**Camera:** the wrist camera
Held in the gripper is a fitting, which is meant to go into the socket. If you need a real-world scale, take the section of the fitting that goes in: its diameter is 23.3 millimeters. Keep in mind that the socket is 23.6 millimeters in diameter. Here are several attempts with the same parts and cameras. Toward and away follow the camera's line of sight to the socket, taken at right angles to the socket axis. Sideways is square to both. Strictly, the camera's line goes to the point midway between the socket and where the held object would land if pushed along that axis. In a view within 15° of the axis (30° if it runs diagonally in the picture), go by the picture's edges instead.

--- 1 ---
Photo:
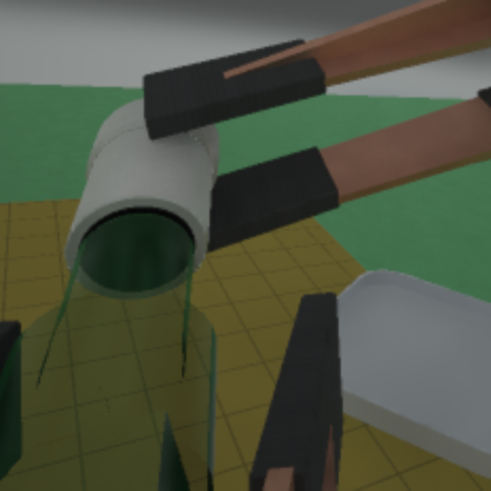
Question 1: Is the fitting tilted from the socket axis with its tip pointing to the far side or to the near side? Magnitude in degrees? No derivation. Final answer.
0°
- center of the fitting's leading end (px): (137, 255)

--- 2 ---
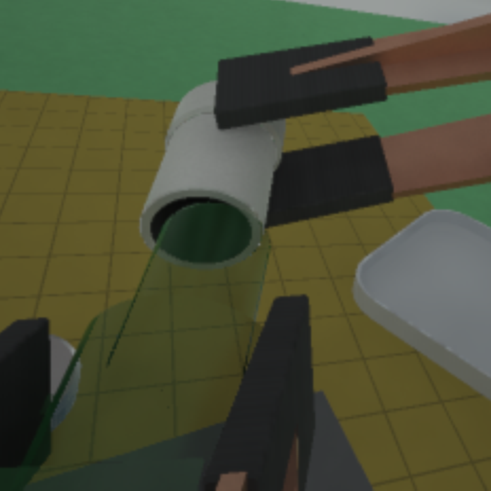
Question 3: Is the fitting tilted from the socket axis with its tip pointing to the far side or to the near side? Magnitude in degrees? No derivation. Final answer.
far side, 1°
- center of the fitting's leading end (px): (217, 239)

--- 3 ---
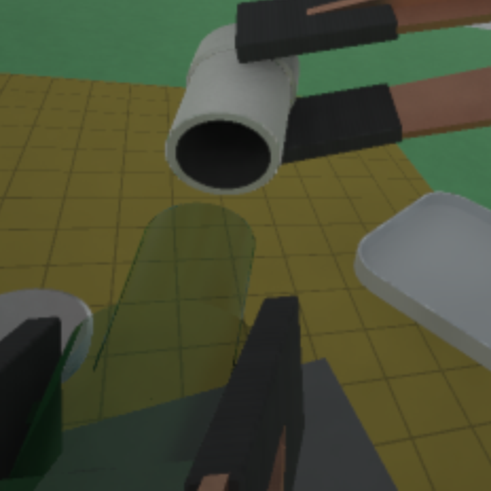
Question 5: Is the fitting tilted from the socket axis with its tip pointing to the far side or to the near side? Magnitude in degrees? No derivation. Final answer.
0°
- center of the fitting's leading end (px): (201, 238)

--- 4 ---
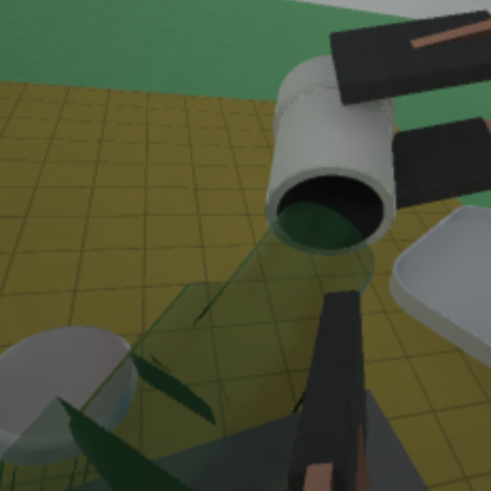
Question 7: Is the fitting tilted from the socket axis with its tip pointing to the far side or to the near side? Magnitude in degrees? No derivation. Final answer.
near side, 4°
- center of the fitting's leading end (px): (328, 241)

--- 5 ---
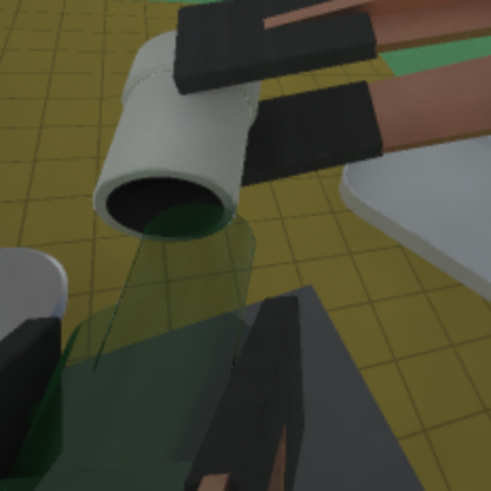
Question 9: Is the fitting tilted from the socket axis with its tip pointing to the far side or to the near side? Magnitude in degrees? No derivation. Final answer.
far side, 10°
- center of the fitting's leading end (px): (201, 238)

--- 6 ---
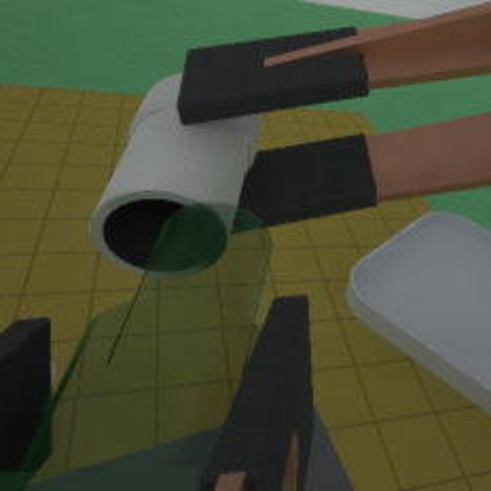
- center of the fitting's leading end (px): (218, 237)

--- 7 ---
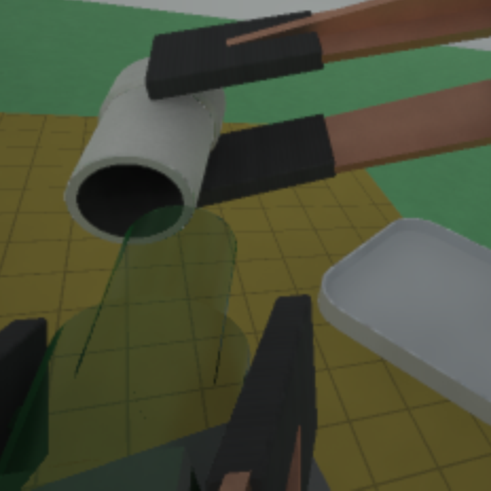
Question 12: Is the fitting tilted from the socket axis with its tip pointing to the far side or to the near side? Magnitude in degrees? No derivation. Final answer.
0°
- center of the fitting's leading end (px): (182, 243)
